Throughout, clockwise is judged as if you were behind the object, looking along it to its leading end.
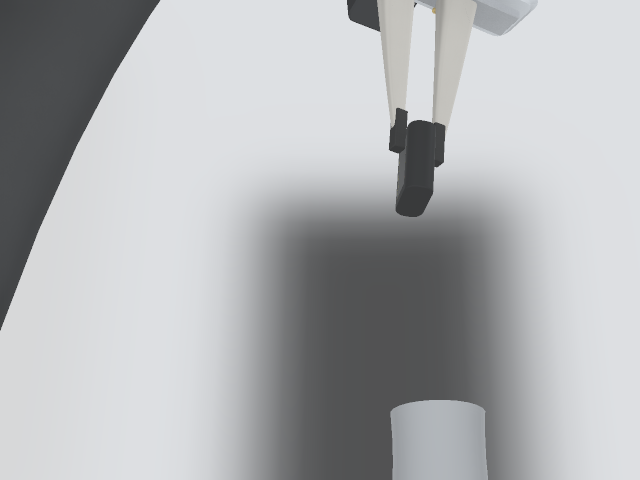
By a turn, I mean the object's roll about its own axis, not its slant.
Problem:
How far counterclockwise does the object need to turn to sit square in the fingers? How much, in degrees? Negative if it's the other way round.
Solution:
18
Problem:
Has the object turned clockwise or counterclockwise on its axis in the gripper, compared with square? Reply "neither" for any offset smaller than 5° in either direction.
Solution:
Clockwise
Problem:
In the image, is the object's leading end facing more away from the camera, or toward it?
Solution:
Toward
